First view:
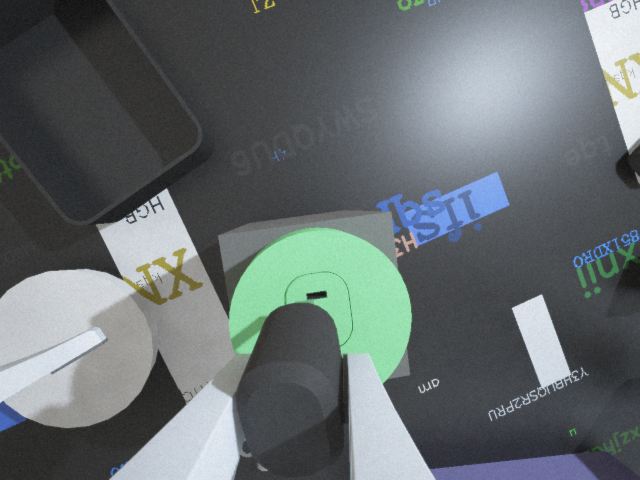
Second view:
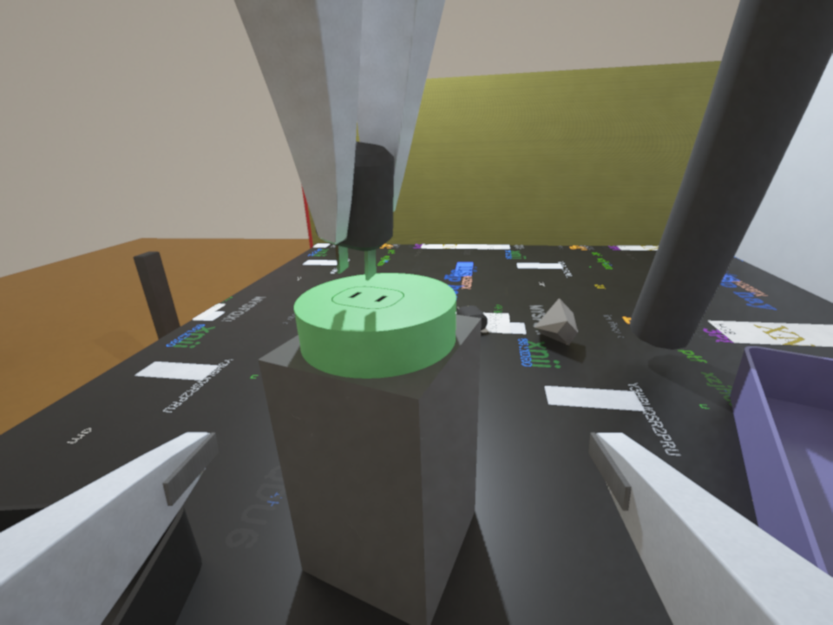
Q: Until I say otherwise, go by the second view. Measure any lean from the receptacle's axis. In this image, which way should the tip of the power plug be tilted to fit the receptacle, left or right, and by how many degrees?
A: Right, 3 degrees

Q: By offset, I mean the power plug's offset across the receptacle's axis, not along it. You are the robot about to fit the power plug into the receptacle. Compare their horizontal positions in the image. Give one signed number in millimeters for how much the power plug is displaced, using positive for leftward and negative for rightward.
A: +3.8 mm

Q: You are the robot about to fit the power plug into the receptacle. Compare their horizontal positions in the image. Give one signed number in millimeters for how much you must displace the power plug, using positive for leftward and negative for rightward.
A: -3.8 mm

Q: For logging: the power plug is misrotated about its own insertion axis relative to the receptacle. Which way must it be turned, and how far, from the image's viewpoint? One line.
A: clockwise 3 degrees

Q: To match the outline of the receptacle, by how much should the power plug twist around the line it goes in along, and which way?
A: Clockwise, 3°.

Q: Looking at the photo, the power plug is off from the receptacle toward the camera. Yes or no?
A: Yes

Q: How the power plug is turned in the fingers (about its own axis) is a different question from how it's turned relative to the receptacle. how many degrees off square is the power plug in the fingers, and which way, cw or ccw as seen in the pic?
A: 8° ccw

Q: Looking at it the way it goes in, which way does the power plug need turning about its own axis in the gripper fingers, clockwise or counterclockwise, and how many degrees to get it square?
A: 8° clockwise

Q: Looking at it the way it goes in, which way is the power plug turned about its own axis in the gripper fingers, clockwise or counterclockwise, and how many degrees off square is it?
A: 8° counterclockwise

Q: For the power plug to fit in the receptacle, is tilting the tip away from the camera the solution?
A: No

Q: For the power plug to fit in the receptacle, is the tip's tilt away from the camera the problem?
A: Yes
